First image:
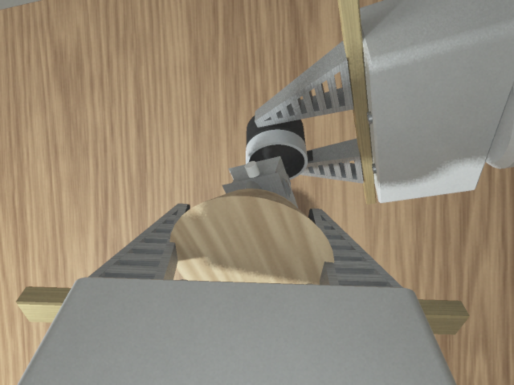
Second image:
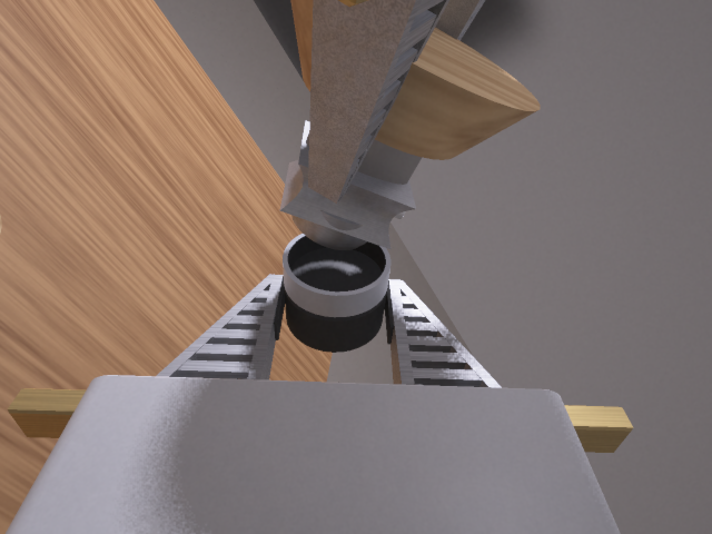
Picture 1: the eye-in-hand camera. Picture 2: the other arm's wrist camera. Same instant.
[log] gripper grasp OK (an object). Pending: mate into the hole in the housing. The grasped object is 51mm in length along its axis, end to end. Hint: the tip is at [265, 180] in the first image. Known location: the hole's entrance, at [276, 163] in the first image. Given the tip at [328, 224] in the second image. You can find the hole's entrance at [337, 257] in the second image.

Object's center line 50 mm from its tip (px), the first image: [250, 259]
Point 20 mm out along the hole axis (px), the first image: [278, 198]
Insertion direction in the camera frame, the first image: [0.00, -0.82, 0.57]
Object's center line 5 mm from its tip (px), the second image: [335, 209]
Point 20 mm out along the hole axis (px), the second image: [339, 194]
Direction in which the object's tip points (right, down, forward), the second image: [-0.41, 0.71, 0.58]
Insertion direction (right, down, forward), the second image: [-0.06, 0.76, 0.65]
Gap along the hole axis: 7 mm
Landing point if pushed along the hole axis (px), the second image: [327, 242]
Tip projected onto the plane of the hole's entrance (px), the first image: [265, 170]
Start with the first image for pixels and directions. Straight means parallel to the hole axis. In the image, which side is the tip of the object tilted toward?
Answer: Right
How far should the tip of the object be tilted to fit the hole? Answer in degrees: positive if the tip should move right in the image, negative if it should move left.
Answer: -7°
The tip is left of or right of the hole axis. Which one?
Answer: Left
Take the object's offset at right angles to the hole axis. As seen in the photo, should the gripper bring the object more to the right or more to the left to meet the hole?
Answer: It should bring it more to the right.
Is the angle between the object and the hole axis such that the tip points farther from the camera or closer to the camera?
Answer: Farther
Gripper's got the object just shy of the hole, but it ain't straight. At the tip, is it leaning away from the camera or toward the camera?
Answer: Away
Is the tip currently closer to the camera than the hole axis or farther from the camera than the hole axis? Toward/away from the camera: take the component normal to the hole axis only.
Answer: Farther
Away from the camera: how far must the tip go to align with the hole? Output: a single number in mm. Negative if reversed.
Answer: -5
